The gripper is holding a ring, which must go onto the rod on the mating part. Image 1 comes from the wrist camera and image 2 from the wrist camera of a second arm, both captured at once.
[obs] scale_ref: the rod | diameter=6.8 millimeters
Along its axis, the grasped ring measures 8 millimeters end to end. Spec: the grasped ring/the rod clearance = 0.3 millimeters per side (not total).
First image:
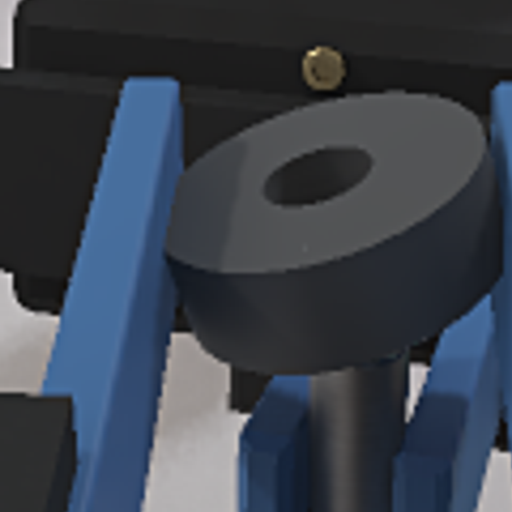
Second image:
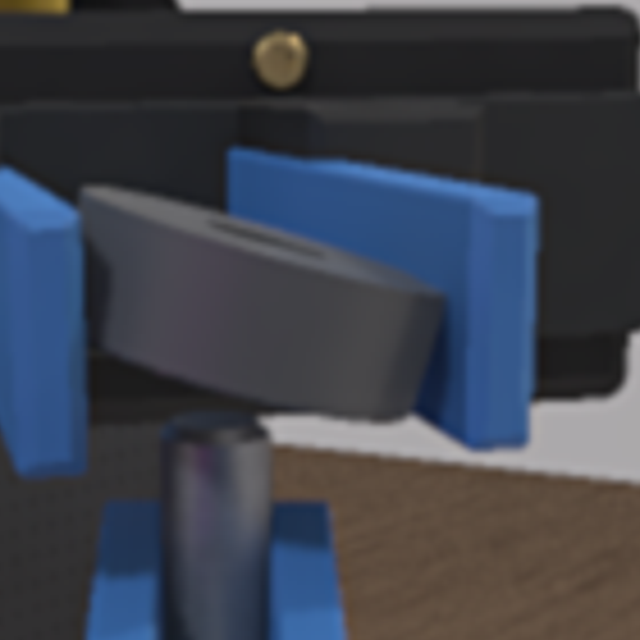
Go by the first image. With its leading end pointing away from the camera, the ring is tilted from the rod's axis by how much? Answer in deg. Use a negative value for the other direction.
-1

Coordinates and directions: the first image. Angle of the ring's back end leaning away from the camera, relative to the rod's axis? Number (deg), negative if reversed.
1

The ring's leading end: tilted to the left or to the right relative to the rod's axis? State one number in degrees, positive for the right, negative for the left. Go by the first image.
16

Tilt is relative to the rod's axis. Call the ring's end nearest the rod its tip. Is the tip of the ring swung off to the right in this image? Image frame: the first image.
Yes.

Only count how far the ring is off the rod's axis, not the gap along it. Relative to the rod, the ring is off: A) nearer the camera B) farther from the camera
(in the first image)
B
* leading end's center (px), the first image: [349, 275]
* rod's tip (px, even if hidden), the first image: [359, 329]
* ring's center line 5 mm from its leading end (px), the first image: [328, 211]
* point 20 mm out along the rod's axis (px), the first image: [364, 56]
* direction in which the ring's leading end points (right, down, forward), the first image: [0.29, 0.89, 0.36]
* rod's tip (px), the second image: [214, 420]
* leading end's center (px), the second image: [229, 365]
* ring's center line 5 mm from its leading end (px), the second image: [253, 284]
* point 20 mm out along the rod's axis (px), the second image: [212, 80]
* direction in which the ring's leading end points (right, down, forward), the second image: [-0.27, 0.94, 0.23]
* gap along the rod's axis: 4 mm
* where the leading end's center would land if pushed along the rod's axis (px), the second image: [229, 423]
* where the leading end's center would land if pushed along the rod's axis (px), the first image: [349, 320]

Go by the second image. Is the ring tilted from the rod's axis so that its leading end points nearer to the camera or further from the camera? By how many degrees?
nearer, 2 degrees

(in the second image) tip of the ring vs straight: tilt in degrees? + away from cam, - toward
-2°
